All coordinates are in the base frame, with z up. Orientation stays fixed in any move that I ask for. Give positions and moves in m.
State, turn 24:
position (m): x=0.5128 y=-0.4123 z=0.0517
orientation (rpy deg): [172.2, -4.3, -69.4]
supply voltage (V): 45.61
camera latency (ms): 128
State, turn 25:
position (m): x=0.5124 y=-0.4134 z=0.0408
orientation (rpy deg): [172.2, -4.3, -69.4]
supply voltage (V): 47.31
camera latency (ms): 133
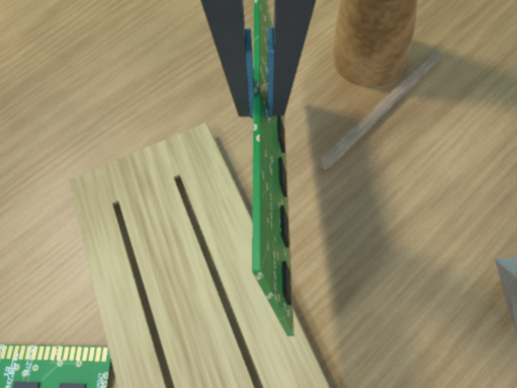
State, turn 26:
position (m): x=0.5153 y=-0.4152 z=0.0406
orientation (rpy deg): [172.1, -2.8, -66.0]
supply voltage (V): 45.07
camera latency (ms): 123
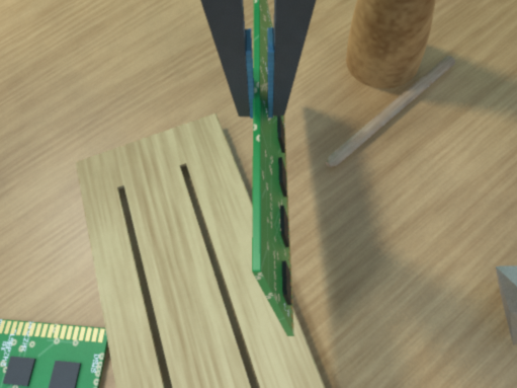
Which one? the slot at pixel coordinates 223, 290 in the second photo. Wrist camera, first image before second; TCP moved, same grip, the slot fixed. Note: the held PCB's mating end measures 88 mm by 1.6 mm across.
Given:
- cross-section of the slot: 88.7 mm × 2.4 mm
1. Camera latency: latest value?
123 ms
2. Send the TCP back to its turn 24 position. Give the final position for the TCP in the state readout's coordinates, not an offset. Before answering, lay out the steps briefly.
Now at x=0.5153 y=-0.4152 z=0.0406
Move by x=-0.0025 y=0.0029 z=0.0111
x: 0.5153 - 0.0025 = 0.5128
y: -0.4152 + 0.0029 = -0.4123
z: 0.0406 + 0.0111 = 0.0517
=> x=0.5128 y=-0.4123 z=0.0517
